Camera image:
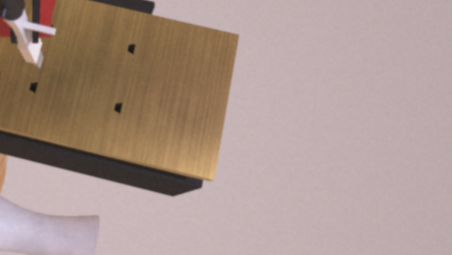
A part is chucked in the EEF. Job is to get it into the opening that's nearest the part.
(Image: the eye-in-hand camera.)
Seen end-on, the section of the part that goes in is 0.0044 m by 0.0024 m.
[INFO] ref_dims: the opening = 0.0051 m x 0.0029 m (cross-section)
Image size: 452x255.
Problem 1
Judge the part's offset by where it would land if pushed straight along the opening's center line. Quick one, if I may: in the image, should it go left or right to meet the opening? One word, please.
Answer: left
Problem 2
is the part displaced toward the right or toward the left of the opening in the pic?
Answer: toward the right
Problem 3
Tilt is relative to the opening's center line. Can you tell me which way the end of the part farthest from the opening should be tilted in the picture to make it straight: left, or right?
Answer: Right
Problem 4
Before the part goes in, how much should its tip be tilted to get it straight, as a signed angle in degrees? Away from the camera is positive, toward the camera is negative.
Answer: -11°
